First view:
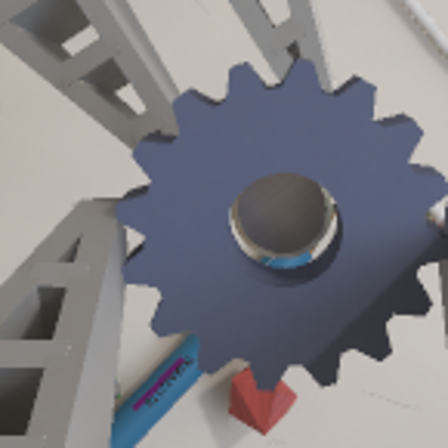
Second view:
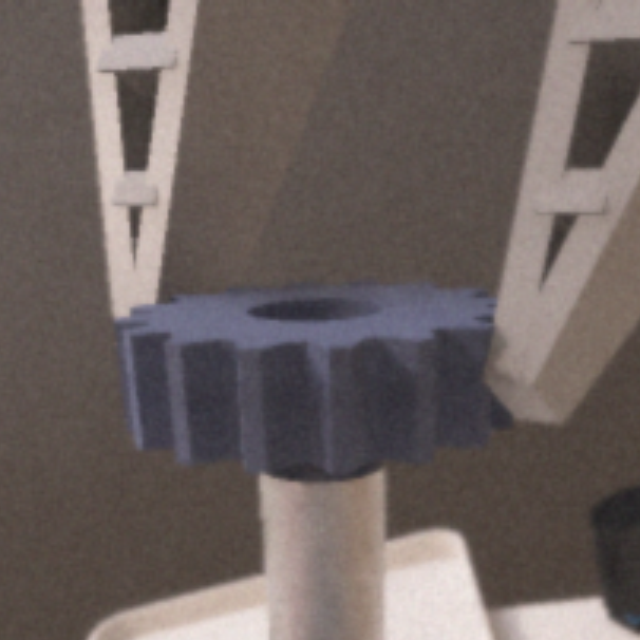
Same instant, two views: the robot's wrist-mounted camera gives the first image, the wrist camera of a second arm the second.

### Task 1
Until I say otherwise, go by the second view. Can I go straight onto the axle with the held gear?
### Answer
Yes. It's lined up and straight, so slide it straight on.
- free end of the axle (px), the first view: (282, 210)
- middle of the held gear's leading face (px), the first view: (283, 215)
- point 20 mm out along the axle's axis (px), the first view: (284, 243)
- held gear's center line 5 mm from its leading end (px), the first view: (284, 223)
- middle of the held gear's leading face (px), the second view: (320, 418)
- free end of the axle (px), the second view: (321, 455)
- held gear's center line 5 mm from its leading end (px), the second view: (318, 362)
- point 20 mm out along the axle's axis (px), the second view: (314, 220)
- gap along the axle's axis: 3.5 mm
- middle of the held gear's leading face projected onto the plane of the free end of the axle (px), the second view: (321, 455)
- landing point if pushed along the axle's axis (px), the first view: (283, 210)
